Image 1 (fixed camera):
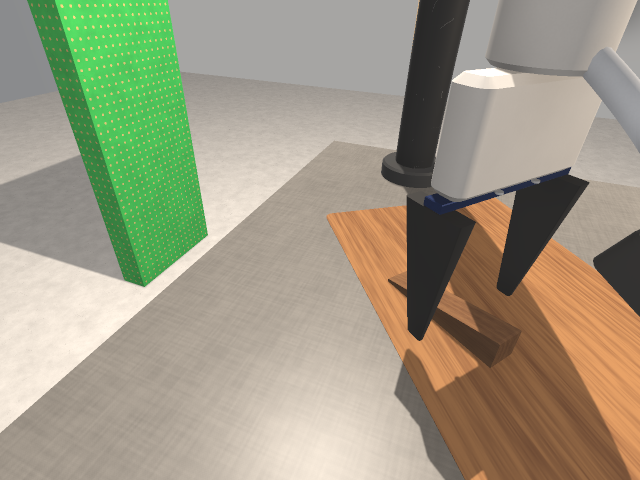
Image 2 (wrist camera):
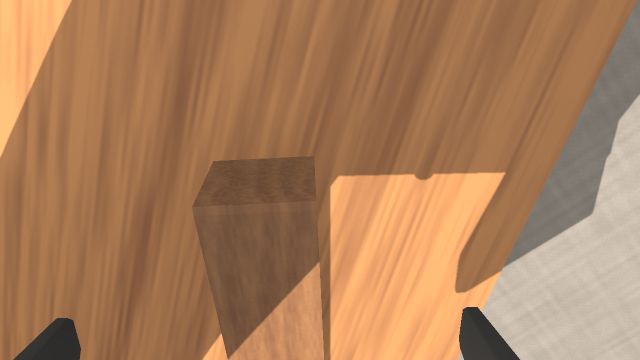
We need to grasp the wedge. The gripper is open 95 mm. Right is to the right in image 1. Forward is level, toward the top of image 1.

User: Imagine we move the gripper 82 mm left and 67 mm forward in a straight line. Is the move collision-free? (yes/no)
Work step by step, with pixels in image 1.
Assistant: Path of the gripper's tip: (462, 312) to (351, 259)
Height above the table: 14 mm to 14 mm
Nothing is in the way.
Answer: yes
